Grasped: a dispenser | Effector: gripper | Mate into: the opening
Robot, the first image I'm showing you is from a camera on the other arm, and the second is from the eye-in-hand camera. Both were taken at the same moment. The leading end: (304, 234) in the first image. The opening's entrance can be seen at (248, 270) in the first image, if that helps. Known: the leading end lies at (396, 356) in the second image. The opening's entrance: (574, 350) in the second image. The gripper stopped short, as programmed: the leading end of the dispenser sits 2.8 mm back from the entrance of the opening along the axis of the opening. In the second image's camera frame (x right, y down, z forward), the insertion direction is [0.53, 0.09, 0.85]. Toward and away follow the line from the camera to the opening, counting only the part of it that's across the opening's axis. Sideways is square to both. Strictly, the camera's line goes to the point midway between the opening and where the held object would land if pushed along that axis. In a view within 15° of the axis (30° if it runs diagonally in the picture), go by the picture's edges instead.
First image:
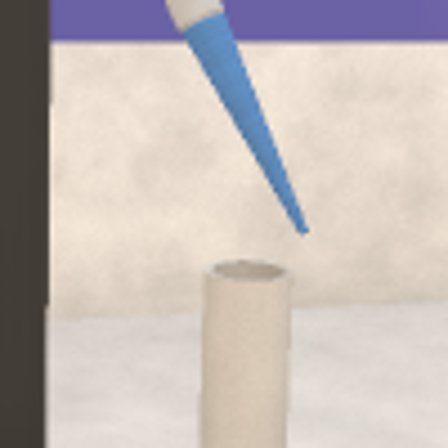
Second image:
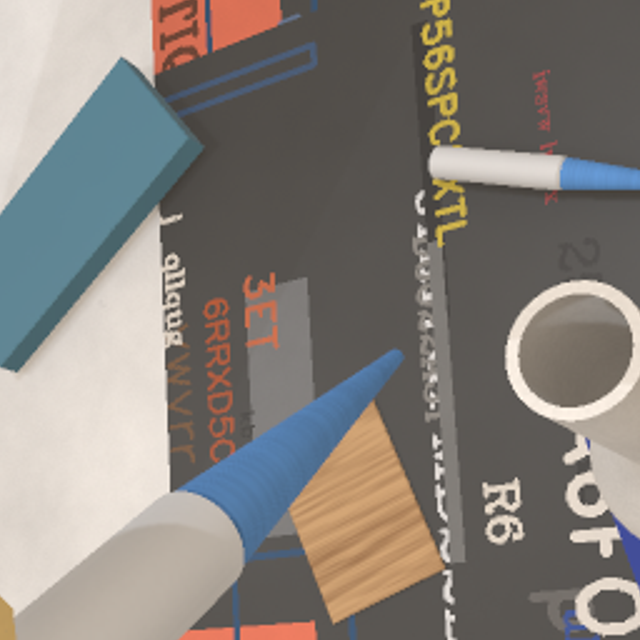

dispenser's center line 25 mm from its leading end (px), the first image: (251, 123)
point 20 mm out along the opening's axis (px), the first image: (251, 166)
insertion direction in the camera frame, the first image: [-0.03, 0.99, 0.10]
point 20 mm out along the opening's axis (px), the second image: (517, 309)
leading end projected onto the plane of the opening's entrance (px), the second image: (405, 361)
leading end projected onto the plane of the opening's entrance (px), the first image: (304, 247)
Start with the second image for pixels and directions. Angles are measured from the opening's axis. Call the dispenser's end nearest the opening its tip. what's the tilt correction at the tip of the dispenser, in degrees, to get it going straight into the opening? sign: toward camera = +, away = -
+18°
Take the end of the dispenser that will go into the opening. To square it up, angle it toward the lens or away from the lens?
Toward the lens
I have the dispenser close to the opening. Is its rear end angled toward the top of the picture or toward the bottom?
Bottom
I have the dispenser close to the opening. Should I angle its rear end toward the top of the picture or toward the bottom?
Top
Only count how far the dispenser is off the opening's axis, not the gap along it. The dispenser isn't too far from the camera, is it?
Yes, it is.
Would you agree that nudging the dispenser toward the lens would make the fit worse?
No
